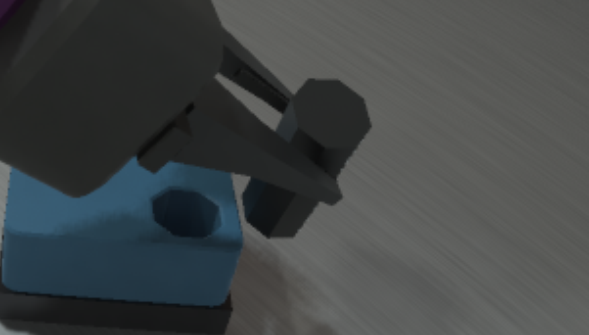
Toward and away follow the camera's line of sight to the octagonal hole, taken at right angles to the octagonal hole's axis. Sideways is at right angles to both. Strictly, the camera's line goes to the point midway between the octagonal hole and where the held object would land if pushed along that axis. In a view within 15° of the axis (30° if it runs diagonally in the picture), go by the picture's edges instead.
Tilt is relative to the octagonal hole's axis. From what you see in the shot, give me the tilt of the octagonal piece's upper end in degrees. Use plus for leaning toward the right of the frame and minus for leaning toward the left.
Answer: 6°
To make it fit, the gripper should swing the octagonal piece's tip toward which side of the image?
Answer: Right
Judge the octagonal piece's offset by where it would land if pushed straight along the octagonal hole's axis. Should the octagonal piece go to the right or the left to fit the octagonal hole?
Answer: It should go to the left.
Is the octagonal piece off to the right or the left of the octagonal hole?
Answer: It's off to the right.
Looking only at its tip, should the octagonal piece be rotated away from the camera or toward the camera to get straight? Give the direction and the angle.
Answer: Toward the camera, 21°
